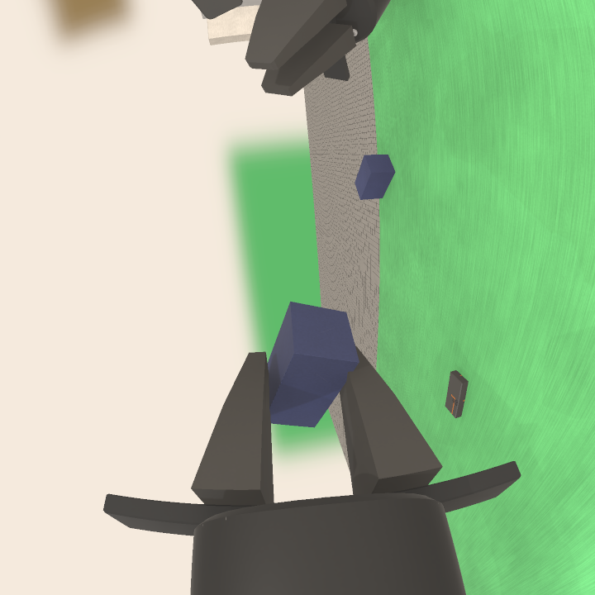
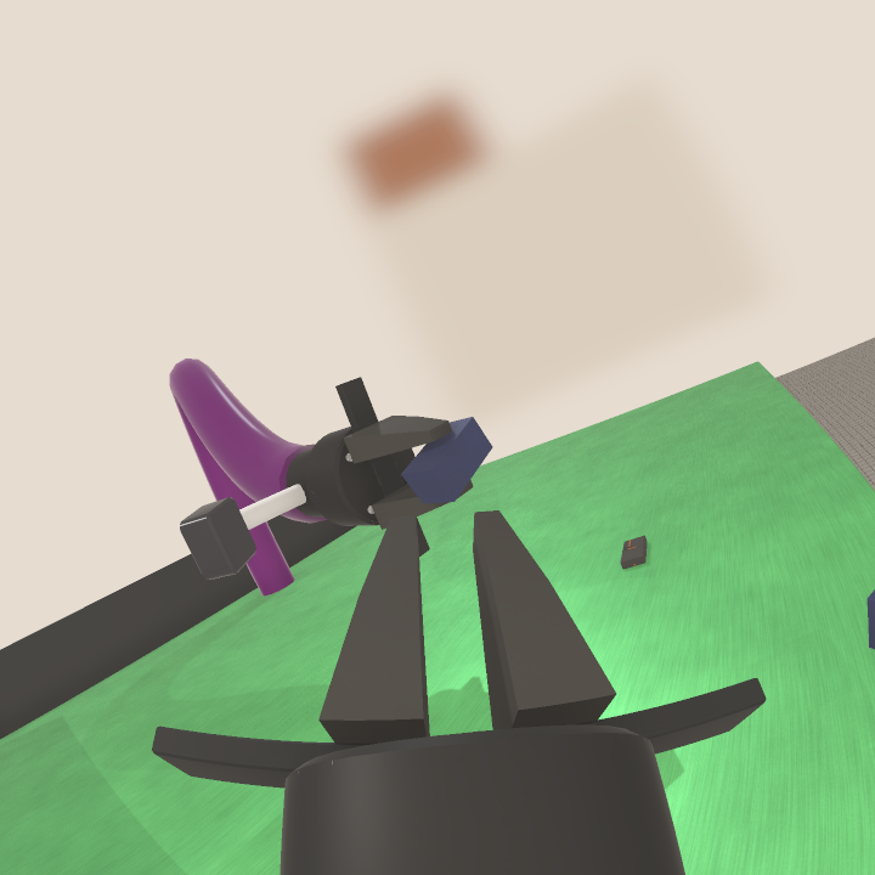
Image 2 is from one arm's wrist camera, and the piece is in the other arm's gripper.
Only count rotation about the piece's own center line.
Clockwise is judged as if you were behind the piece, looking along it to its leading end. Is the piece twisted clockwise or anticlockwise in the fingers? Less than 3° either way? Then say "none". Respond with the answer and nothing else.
clockwise
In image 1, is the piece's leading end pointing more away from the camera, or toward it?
away
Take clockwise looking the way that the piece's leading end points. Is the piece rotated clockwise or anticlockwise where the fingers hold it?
clockwise
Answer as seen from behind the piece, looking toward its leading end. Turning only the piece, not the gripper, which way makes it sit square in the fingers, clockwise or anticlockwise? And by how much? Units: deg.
anticlockwise, 18°
